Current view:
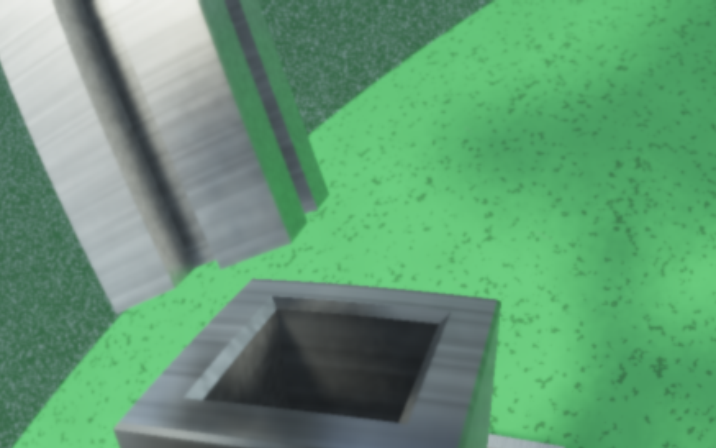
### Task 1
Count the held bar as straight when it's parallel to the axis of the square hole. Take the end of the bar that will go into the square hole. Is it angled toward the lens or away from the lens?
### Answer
Toward the lens
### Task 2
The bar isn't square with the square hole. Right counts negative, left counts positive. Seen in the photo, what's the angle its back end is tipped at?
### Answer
17°
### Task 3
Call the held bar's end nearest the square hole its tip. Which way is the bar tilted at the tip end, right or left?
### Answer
Right
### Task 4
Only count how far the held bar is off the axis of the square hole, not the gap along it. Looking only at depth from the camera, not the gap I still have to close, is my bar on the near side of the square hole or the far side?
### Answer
It's on the far side.
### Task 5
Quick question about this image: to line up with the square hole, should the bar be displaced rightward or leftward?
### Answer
It should be displaced rightward.
